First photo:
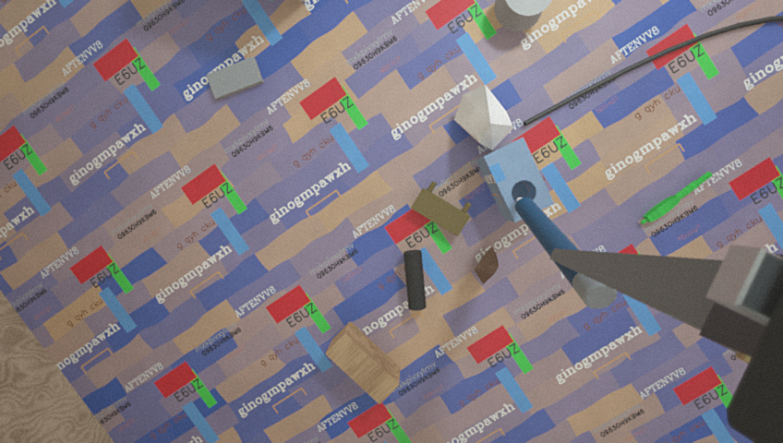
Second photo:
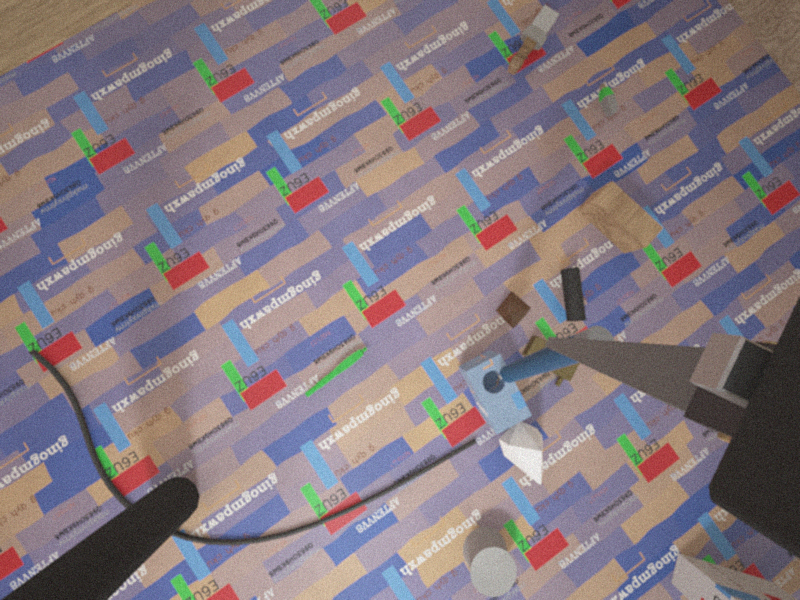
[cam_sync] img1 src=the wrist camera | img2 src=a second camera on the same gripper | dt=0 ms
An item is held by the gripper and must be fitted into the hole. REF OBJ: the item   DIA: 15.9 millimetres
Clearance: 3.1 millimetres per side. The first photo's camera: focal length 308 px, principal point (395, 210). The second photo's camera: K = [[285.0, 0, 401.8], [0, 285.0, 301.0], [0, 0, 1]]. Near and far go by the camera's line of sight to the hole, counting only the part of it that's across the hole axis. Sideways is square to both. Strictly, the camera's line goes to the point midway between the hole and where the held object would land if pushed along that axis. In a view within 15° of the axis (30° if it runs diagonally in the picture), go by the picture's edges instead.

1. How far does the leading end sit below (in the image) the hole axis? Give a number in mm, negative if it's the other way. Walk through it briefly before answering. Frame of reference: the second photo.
Leading end at (499, 377), hole at (493, 382)
Gap along the axis ≈ 0.4 mm
Pushed straight in, it lands at (499, 377)
Its miss has a component of 7.0 px toward the top of the picture
Scale that way ≈ 1.02 px/mm
Offset = 7.0 / 1.02 = 6.9 mm
Final answer: -6.9

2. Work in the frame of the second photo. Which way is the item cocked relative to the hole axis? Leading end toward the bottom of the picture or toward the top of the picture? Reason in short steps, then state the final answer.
Leading end at (499, 377)
50 mm back along its center line: (523, 368)
If it were straight, that would be at (522, 389)
The difference has a component of 18.5 px toward the top of the picture
At about 1.22 px/mm, that's 18.5 / 1.22 = 15.2 mm
Its back end leans asin(15.2 / 50) = 18° that way, so its leading end points toward the bottom of the picture
Final answer: Down

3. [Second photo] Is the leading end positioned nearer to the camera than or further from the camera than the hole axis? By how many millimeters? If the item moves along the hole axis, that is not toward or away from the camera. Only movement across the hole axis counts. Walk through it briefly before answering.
The second photo: leading end at (499, 377), hole at (493, 382)
The first photo: leading end at (517, 197), hole at (524, 192)
Let g be the gap along the axis, d the offset away from the second photo's camera, and s the offset downward in the second photo
s ≈ -6.9 mm
In the second photo it looks 2.5 mm out along the axis: 0.38 g + 0.92 d + 0.03 s = 2.5
In the first photo it looks -5.2 mm out along the axis: 0.35 g - 0.83 d + 0.44 s = -5.2
Solving: g = 0.4 mm, d = 2.8 mm
Final answer: Further, 2.8 mm
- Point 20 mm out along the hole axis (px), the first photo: (533, 192)
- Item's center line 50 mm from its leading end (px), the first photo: (536, 220)
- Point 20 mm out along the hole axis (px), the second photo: (501, 386)
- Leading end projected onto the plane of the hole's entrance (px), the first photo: (517, 197)

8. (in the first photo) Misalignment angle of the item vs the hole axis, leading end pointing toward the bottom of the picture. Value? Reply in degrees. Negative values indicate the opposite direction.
-19

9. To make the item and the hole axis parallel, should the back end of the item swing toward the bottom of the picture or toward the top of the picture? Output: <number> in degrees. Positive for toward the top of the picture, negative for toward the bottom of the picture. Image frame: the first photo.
19
